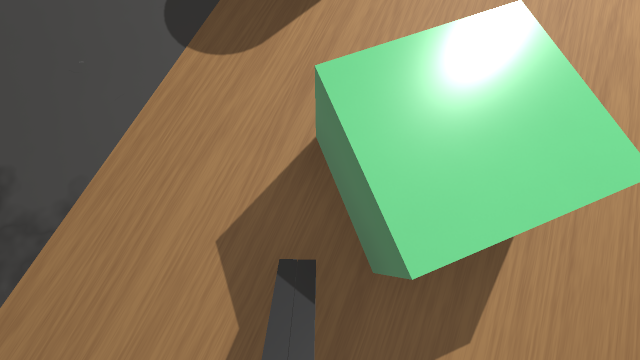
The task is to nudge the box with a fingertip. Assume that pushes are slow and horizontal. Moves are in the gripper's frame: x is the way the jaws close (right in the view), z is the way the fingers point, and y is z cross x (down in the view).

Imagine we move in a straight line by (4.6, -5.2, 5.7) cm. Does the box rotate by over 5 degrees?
Yes

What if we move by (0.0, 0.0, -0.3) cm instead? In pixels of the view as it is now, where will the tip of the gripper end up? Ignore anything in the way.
(297, 279)

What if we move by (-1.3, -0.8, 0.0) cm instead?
(271, 262)
